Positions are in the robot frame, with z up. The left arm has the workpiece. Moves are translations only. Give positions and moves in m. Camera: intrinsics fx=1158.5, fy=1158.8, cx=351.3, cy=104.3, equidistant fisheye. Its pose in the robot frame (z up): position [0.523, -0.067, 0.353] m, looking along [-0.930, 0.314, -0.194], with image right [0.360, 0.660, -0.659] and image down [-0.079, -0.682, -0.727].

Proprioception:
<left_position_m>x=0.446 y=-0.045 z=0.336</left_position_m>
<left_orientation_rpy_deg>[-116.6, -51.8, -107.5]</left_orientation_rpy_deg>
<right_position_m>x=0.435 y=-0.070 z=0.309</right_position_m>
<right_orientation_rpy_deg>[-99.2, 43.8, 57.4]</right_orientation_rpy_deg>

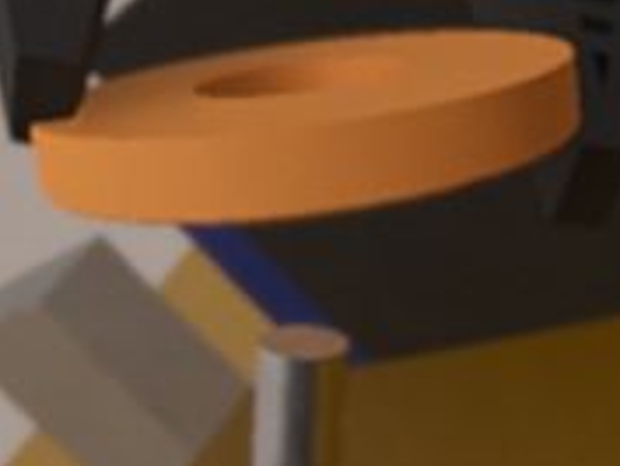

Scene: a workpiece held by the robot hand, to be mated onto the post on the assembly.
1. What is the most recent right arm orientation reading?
[-99.2, 43.8, 57.4]

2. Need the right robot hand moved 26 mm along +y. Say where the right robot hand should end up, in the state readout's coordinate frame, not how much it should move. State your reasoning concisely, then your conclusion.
Now at x=0.435 y=-0.070 z=0.309
Move by x=0.000 y=0.026 z=0.000
x: 0.435 + 0.000 = 0.435
y: -0.070 + 0.026 = -0.044
z: 0.309 + 0.000 = 0.309
Answer: x=0.435 y=-0.044 z=0.309

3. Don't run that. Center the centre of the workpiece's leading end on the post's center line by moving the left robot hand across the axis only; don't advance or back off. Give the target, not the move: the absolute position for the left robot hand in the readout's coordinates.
x=0.457 y=-0.050 z=0.337
